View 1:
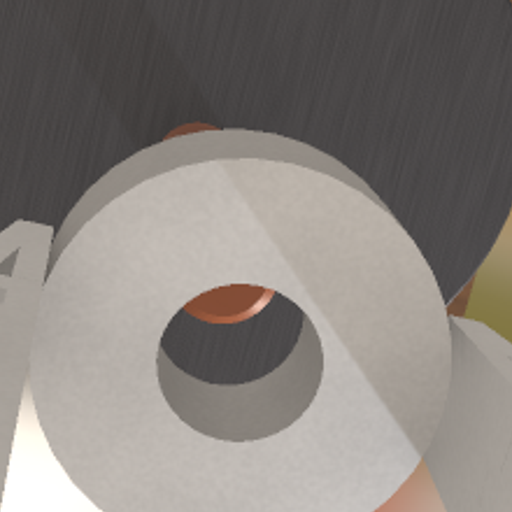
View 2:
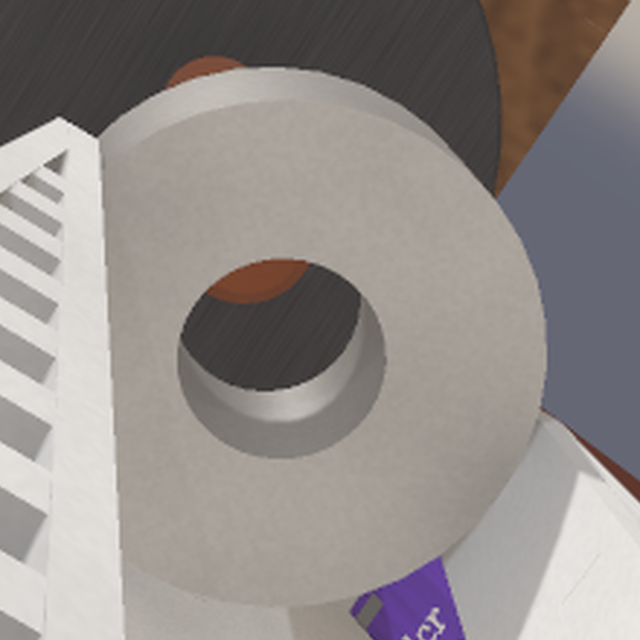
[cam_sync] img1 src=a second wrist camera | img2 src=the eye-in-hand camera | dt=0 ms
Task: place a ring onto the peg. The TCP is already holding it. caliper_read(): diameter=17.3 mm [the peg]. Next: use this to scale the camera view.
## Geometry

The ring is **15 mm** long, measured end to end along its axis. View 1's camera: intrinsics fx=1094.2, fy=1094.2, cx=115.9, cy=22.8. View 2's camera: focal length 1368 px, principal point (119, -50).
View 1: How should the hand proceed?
It's lined up and straight, so push it straight on.
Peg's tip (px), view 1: (224, 274)
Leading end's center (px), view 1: (228, 314)
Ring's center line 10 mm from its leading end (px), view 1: (235, 346)
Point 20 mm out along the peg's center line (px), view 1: (238, 329)
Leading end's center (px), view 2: (266, 301)
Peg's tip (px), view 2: (246, 240)
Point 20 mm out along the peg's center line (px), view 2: (262, 306)
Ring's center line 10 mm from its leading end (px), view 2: (276, 339)
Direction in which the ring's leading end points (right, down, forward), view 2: [0.01, -0.13, 0.99]
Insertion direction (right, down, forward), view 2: [0.01, -0.14, 0.99]
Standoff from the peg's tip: 16 mm
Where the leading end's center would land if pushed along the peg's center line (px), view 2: (252, 247)
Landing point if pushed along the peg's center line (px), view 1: (217, 270)
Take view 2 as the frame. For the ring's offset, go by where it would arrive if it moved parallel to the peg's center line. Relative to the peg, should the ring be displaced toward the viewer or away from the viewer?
Toward the viewer
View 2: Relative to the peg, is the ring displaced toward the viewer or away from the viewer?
Away from the viewer
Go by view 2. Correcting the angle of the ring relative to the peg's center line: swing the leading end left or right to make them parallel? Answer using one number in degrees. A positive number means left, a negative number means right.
-0.2
